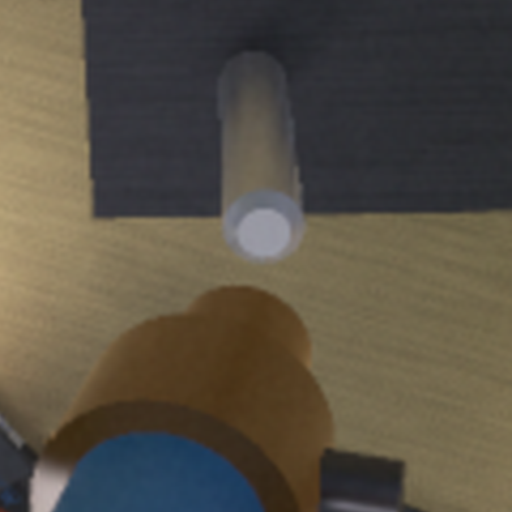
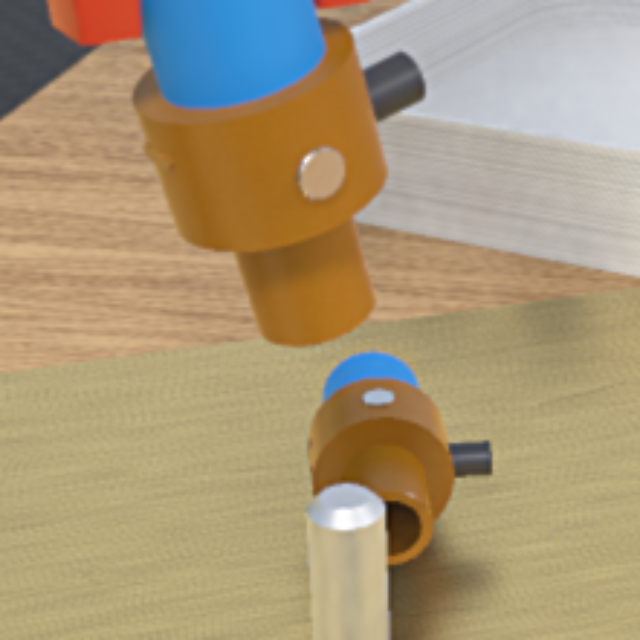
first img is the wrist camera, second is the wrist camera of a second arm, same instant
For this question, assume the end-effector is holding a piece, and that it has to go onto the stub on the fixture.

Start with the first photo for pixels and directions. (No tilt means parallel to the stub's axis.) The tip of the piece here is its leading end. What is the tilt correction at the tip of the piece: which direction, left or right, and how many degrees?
Left, 13.7°

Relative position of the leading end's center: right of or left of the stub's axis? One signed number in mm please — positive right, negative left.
-3.0

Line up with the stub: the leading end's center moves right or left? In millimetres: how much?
3.0 mm right

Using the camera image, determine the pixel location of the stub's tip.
(264,233)

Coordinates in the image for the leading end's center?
(244,344)

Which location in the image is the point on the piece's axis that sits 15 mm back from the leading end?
(211,418)

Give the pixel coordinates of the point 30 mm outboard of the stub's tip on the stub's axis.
(273,357)

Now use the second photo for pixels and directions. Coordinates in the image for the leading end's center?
(317,313)

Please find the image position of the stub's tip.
(344,496)

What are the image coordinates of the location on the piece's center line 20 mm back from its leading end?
(273,168)

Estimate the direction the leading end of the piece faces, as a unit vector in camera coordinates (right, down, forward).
[0.24, 0.80, 0.55]

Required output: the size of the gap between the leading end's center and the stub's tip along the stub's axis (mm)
26.5

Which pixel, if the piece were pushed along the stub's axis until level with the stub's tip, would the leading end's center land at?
(327,504)

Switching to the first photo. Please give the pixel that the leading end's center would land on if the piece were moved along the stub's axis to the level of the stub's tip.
(240,236)
